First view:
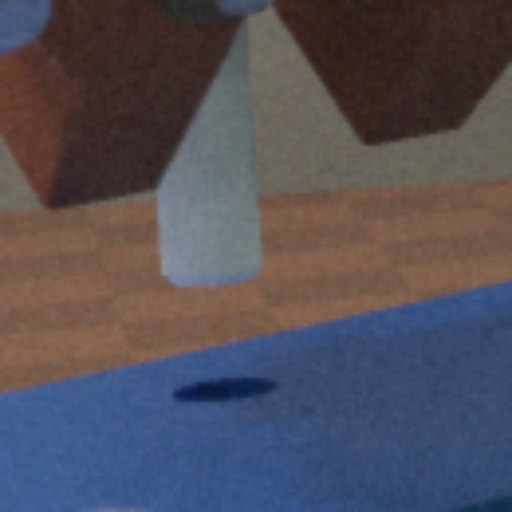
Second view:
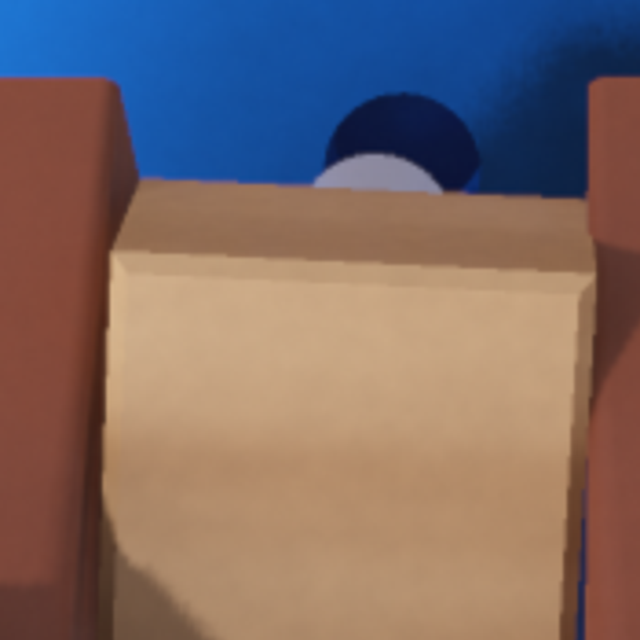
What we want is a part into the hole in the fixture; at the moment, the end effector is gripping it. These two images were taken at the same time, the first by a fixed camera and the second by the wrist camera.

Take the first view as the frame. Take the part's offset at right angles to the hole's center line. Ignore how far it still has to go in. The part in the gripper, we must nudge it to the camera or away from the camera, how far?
Away from the camera, 1 mm.

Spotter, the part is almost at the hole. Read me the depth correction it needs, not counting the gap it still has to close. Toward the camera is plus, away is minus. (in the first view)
-1 mm

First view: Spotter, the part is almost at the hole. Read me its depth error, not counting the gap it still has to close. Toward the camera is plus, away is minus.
+1 mm

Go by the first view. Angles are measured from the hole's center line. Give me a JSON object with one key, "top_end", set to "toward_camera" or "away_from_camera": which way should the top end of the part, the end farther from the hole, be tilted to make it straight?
{"top_end": "toward_camera"}

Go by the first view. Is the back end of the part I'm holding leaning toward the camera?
No.

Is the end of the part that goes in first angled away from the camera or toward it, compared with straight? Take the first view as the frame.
toward
